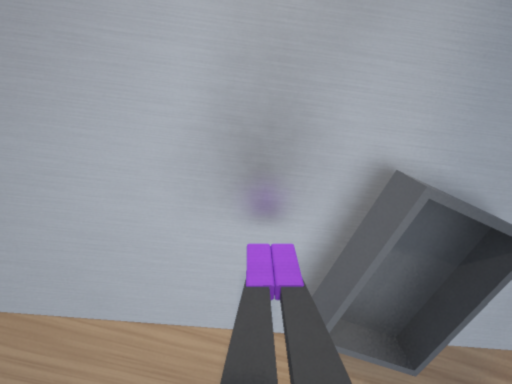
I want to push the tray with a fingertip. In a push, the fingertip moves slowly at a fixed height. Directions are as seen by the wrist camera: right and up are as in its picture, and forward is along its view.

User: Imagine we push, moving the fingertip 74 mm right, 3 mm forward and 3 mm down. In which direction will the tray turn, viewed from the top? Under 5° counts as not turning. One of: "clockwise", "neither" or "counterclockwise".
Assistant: clockwise

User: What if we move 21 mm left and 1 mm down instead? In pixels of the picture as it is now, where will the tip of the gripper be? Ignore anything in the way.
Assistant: (225, 253)
